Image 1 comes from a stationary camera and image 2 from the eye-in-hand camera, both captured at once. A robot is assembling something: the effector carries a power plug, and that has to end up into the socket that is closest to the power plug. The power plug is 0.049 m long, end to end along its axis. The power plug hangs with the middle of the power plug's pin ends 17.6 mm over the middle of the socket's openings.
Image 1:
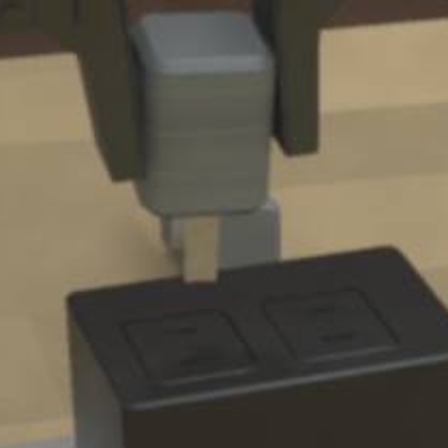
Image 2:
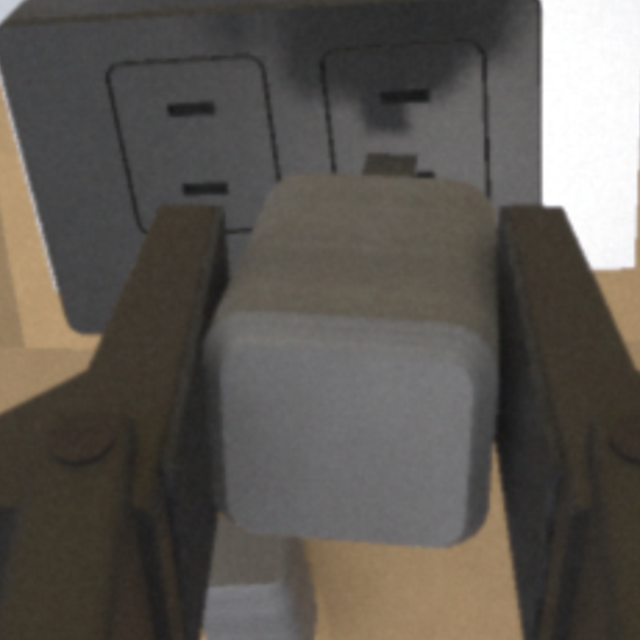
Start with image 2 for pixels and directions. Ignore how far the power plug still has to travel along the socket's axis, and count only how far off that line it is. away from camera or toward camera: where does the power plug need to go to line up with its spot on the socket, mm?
toward camera, 0.9 mm
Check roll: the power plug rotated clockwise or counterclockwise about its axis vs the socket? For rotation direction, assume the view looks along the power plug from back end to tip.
clockwise
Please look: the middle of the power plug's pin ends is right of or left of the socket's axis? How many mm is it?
left, 1.8 mm
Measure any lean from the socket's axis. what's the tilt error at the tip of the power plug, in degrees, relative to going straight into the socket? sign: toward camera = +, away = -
-4°
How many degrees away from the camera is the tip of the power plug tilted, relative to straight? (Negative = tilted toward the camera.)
4°
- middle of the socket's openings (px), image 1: [189, 345]
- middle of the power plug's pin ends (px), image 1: [194, 264]
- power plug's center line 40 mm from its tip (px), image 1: [201, 80]
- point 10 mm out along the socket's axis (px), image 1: [187, 301]
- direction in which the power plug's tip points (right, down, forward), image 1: [-0.08, 0.80, 0.60]
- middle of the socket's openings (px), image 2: [408, 138]
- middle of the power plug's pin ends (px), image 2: [391, 204]
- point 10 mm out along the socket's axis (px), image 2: [407, 171]
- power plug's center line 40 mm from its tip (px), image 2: [357, 386]
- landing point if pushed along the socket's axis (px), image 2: [395, 143]
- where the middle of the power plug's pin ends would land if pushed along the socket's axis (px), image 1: [196, 342]
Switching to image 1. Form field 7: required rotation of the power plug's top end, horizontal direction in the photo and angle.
Left, 4°
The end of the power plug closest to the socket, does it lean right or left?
It leans left.
